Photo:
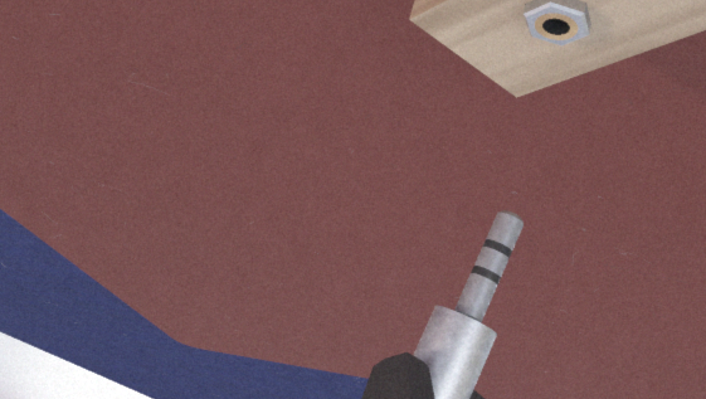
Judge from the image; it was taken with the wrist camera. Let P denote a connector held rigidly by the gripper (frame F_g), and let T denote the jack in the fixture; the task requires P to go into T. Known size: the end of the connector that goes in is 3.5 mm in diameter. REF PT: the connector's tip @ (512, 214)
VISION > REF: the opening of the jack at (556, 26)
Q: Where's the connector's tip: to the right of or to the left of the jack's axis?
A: Left
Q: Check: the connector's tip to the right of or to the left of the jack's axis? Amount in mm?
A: 1 mm left
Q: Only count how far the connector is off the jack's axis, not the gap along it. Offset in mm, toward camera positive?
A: -1 mm
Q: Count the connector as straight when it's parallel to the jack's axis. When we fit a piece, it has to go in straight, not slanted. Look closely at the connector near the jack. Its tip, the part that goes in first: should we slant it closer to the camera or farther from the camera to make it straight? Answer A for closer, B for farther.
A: B
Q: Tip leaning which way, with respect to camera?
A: Toward the camera.
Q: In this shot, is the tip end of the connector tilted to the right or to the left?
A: It's tilted to the right.
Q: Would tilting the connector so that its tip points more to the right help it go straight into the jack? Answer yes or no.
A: no
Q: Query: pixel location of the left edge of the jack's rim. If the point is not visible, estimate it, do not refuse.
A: (542, 24)
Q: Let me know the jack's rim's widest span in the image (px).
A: 28
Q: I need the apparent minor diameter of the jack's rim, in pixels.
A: 17
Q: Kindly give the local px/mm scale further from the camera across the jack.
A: 4.4
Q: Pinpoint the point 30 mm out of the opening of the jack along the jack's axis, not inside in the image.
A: (521, 225)
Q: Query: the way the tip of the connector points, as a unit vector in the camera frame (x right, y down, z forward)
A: [0.42, -0.86, 0.28]
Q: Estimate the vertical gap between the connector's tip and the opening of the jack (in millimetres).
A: 28
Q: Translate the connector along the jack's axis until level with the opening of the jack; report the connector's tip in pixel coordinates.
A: (545, 30)
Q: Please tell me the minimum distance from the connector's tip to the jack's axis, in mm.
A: 2
